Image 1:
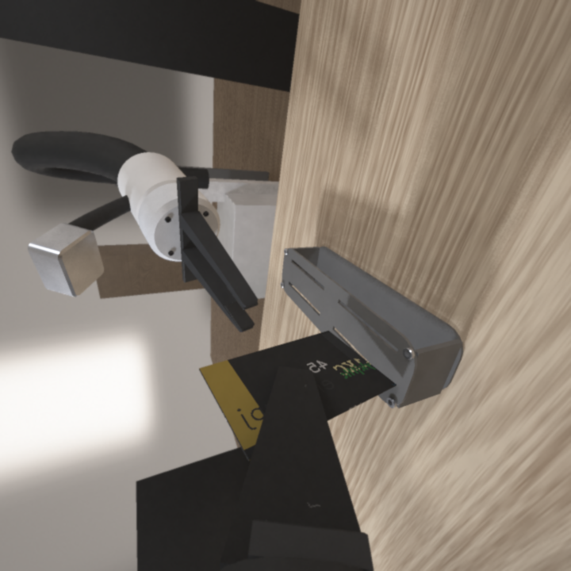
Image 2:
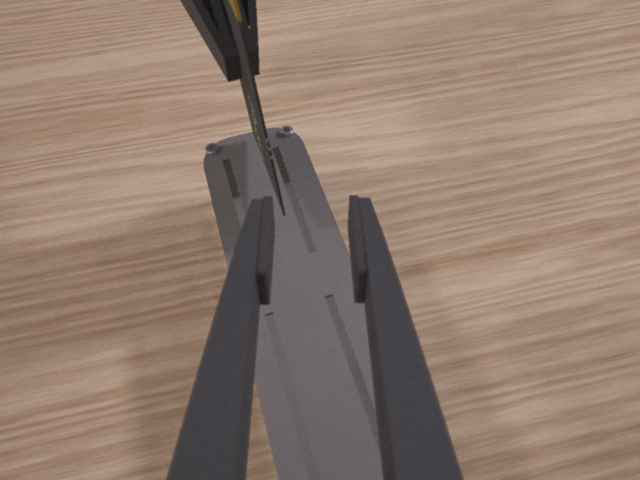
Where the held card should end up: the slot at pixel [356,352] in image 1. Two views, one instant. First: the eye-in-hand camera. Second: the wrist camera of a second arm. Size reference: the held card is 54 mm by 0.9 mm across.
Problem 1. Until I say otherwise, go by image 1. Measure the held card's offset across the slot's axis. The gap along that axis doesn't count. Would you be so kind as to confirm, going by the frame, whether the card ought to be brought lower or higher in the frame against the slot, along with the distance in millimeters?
Higher, 2 mm
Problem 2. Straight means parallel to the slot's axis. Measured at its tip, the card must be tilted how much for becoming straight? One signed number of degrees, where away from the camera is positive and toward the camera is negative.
-8°
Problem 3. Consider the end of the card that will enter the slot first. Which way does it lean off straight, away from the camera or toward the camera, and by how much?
Away from the camera, 8°
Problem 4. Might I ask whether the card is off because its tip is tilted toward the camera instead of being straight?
No
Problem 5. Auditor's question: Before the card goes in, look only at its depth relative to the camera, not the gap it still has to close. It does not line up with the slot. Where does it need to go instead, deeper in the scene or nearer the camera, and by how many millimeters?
Deeper in the scene, 12 mm
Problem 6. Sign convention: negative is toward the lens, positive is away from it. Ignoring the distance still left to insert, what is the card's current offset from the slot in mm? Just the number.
-12
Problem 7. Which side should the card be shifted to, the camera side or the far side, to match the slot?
The far side, 12 mm.
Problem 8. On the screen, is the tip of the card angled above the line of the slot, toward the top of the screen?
Yes
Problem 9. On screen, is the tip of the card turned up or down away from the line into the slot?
up
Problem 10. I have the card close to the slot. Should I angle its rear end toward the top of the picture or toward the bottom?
Top
